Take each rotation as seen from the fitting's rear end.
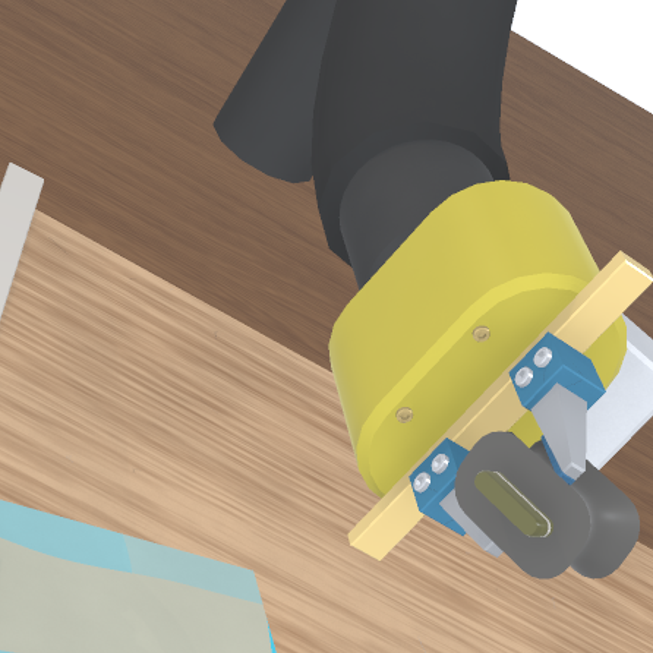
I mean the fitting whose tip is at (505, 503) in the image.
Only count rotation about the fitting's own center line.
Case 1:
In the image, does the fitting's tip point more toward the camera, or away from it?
Toward
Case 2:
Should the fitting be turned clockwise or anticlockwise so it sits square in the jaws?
Anticlockwise
